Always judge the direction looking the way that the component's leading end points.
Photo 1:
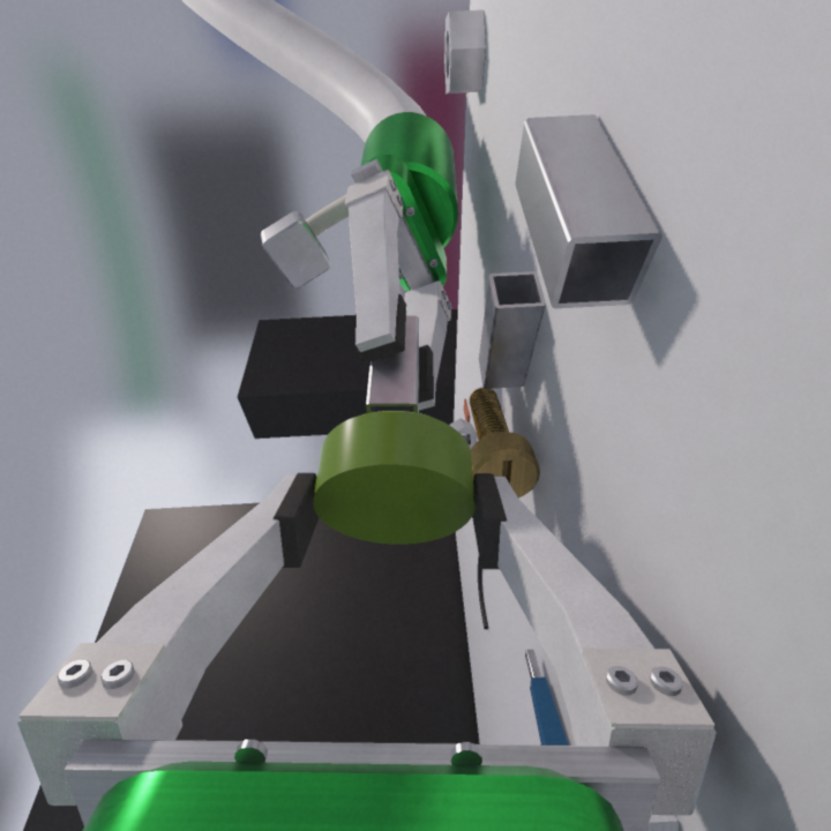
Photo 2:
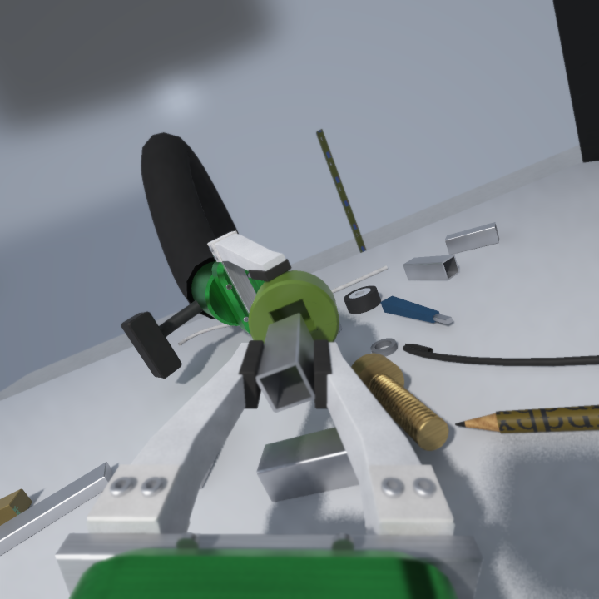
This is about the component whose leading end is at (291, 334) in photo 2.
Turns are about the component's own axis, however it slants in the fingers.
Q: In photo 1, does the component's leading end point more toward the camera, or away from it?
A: toward
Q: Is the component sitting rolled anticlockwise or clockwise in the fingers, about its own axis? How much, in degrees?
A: 23° anticlockwise
